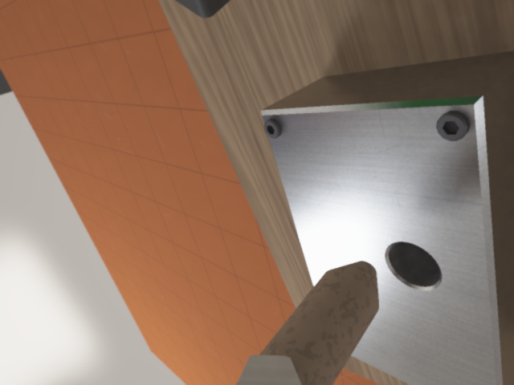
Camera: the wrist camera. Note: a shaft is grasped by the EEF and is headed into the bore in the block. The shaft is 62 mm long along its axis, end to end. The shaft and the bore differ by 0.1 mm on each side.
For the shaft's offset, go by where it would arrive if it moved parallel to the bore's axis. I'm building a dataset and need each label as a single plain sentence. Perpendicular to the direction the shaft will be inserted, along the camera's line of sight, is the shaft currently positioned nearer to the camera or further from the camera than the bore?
It is positioned nearer to the camera.
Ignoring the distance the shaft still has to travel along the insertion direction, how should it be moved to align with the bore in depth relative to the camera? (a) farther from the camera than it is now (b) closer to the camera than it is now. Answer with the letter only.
a
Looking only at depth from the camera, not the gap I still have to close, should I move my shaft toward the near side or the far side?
Toward the far side.
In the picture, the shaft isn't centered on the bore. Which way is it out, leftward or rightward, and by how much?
Leftward, 8.3 mm
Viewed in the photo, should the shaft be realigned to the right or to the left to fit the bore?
Right
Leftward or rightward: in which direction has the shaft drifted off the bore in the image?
Leftward
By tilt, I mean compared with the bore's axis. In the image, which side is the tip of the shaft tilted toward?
Left
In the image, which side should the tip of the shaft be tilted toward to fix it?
Right
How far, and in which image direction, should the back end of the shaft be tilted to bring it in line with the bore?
5° to the left
